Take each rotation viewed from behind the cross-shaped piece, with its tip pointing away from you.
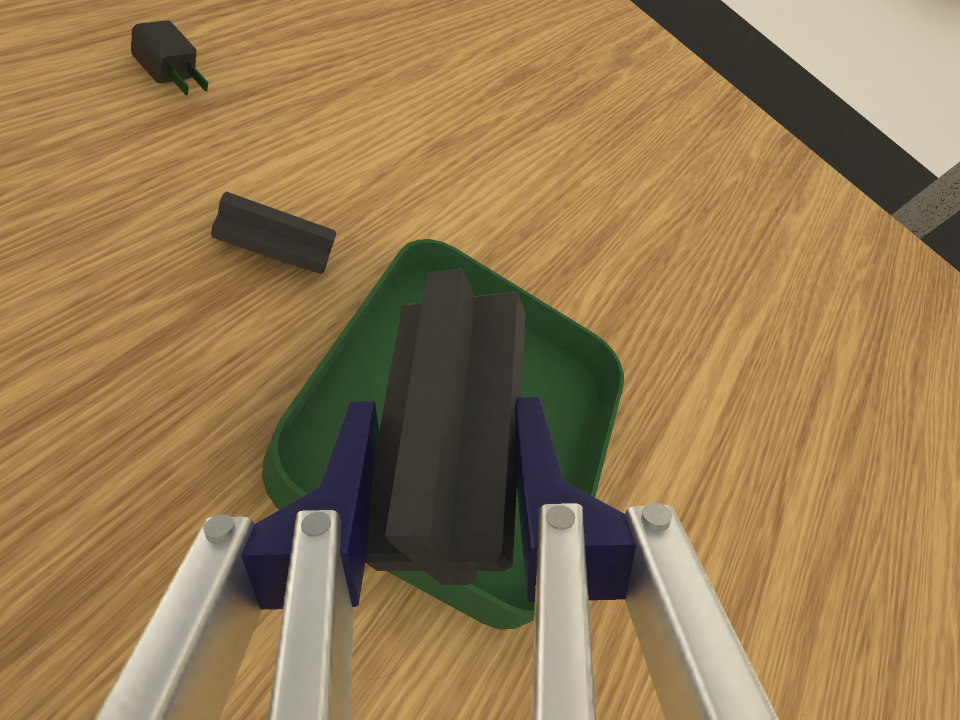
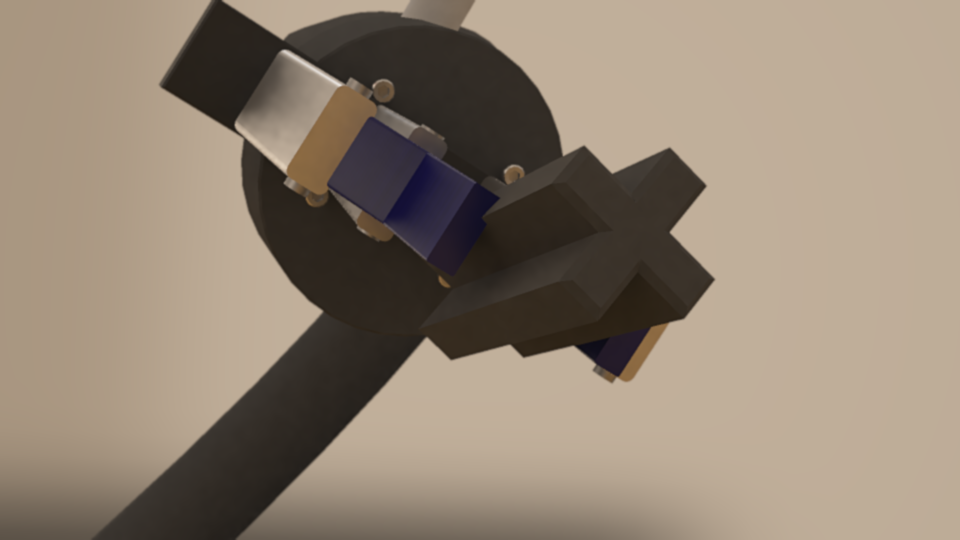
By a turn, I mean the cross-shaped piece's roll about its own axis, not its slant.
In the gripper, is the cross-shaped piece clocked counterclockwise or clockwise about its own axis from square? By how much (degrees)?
counterclockwise, 16°
